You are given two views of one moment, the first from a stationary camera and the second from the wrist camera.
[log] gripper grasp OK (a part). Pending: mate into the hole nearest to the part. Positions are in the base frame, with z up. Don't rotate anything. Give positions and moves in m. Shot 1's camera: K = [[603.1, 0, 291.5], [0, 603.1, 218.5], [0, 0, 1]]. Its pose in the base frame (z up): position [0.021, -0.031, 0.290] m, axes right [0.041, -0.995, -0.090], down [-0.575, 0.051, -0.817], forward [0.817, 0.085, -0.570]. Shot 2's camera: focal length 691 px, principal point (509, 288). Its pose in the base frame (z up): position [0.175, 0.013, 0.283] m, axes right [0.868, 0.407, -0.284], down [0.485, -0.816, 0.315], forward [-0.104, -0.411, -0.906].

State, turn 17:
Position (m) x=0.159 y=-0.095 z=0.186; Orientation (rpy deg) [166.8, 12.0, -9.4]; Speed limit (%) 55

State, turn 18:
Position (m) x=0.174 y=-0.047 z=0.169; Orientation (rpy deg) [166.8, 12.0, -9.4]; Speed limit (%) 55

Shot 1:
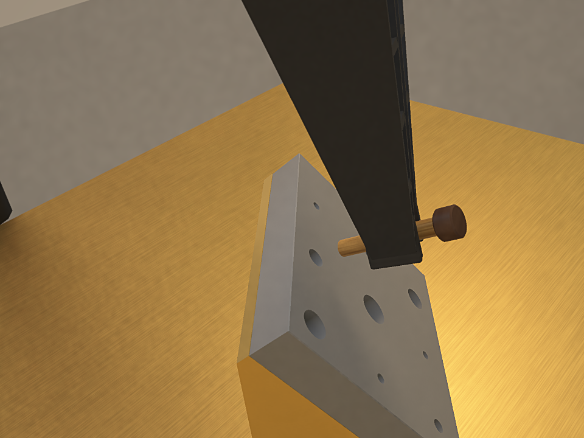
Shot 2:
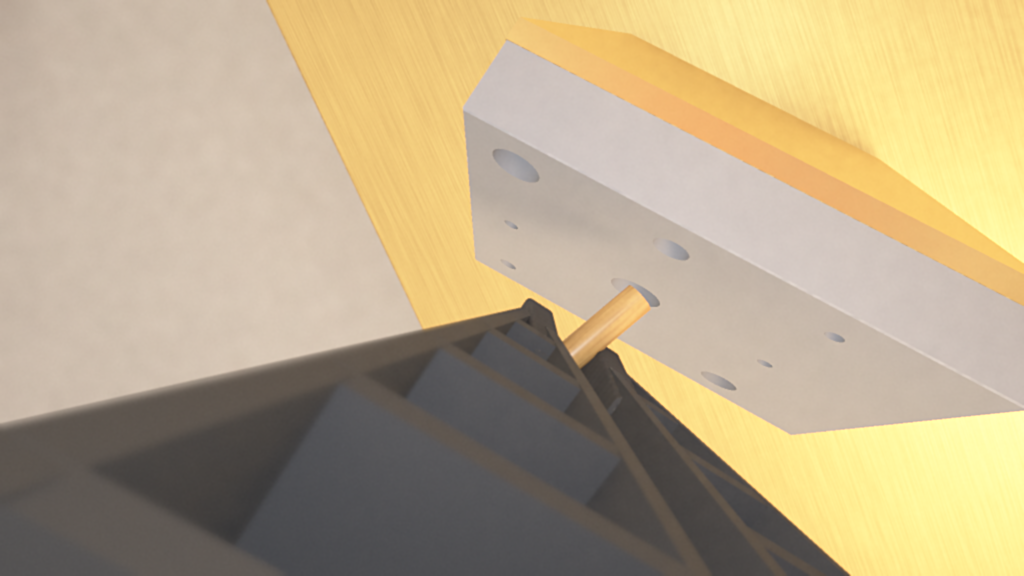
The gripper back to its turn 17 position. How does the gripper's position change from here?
x=-0.015 y=-0.048 z=0.017
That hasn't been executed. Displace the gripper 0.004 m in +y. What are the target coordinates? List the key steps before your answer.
Now at x=0.174 y=-0.047 z=0.169
Move by x=0.000 y=0.004 z=0.000
x: 0.174 + 0.000 = 0.174
y: -0.047 + 0.004 = -0.043
z: 0.169 + 0.000 = 0.169
=> x=0.174 y=-0.043 z=0.169
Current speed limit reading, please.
55%
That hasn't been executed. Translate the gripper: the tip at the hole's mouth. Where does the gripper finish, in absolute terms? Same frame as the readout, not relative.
x=0.175 y=-0.038 z=0.165
